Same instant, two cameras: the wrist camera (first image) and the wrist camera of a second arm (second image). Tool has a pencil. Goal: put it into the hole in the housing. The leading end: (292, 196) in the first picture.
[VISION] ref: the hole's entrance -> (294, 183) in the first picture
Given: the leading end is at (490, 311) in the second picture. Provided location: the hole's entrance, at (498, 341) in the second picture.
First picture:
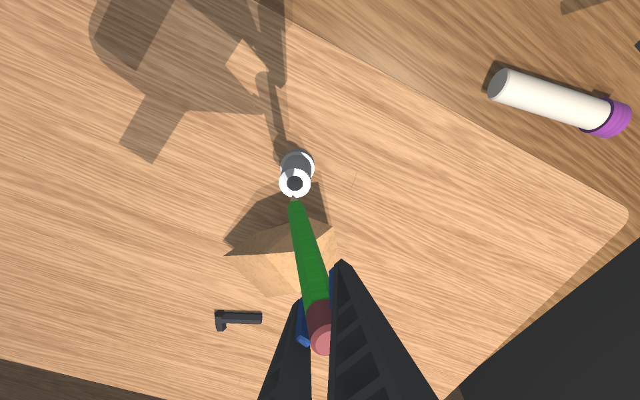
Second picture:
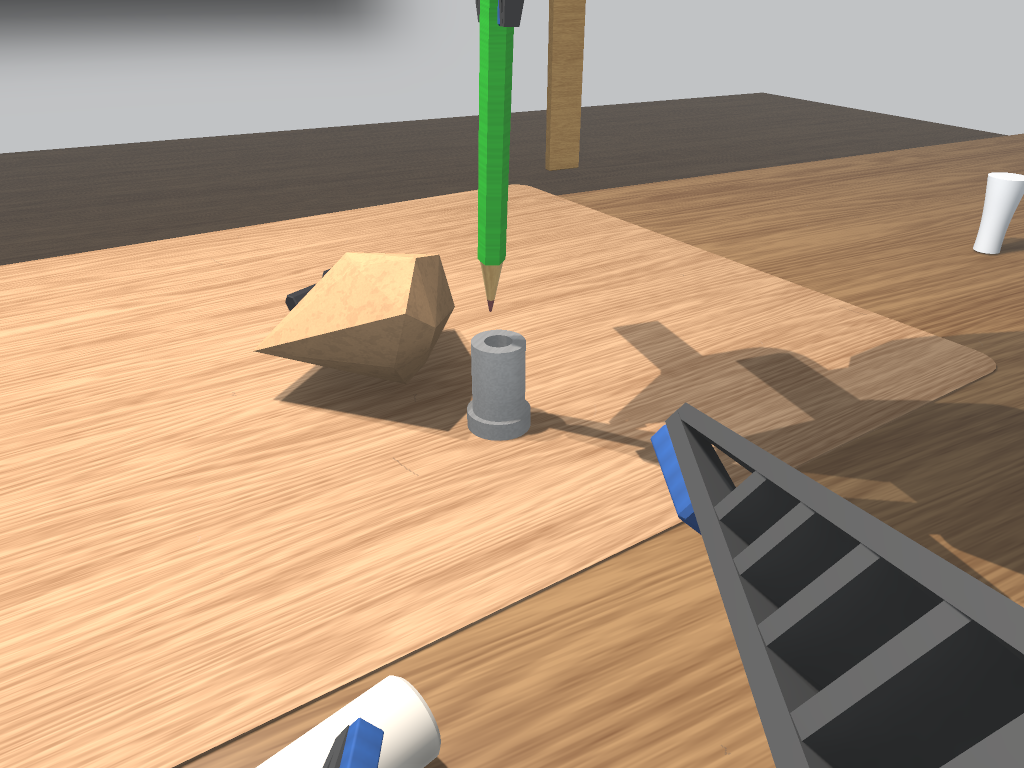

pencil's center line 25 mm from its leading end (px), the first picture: (296, 211)
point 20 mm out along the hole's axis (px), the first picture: (292, 198)
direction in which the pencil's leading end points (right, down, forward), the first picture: [-0.17, -0.31, 0.94]
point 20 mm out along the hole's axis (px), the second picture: (498, 284)
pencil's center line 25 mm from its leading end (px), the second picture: (492, 244)
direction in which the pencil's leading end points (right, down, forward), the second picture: [-0.04, 0.77, 0.64]
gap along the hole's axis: 9.9 mm
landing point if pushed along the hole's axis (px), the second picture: (490, 338)
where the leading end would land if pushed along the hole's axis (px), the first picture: (293, 188)
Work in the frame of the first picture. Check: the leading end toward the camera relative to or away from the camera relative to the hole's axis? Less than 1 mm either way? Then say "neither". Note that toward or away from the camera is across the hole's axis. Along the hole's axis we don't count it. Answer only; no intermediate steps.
away
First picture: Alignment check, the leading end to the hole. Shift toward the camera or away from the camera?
toward
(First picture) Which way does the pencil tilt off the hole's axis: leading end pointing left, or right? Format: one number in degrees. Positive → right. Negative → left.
-7
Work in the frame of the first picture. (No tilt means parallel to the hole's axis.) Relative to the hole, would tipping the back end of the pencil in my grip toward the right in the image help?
No
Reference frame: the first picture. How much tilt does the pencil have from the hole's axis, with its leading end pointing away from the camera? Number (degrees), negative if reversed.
+9
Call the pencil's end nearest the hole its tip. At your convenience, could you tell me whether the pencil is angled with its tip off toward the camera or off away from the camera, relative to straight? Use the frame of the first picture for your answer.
Away
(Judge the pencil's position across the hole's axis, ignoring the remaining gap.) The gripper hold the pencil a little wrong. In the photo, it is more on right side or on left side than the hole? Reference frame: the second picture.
Left side
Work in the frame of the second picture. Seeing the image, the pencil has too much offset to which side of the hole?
The left
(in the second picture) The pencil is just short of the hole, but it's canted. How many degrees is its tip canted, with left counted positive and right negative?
+2°
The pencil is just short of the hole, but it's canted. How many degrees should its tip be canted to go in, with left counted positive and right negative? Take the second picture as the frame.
-2°
